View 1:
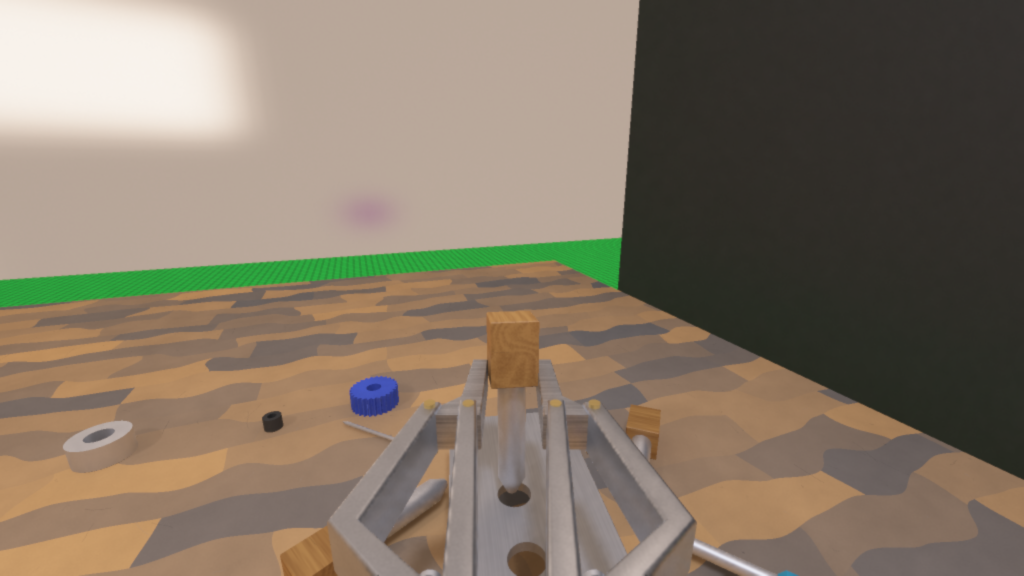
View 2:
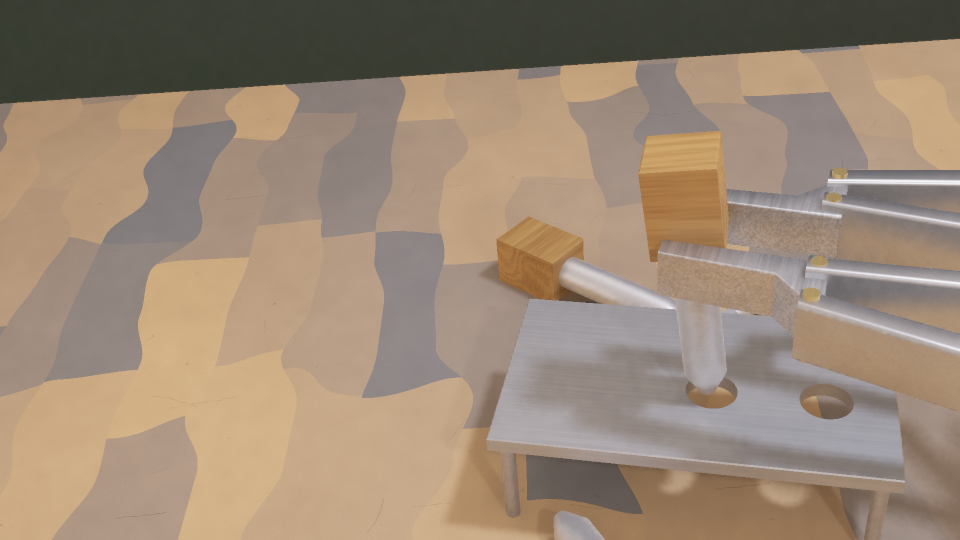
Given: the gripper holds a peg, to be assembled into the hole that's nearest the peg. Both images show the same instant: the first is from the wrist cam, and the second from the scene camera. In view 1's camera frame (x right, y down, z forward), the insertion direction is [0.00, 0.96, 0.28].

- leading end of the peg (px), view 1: [511, 490]
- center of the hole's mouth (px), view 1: [514, 494]
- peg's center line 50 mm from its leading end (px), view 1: [511, 396]
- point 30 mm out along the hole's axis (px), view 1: [514, 443]
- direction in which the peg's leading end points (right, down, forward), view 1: [0.00, 0.99, 0.16]
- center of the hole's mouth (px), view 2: [711, 391]
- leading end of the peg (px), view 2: [707, 389]
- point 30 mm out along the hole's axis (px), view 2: [715, 320]
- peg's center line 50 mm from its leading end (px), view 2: [693, 265]
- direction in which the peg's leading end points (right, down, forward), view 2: [0.20, 0.82, 0.54]
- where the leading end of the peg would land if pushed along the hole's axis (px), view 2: [707, 393]
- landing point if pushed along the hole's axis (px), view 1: [511, 492]
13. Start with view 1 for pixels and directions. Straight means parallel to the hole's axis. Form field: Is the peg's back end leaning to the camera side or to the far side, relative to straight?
The back end leans 7° to the far side.
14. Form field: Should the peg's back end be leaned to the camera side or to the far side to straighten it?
The back end should be leaned 7° to the camera side.
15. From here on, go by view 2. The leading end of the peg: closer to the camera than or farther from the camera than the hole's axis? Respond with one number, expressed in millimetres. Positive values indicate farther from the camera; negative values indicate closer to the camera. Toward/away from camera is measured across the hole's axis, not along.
-1
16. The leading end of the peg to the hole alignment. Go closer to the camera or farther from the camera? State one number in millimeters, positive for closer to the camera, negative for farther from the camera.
-1
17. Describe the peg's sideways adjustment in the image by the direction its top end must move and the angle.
Right, 7°
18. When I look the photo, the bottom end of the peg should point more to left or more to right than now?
left
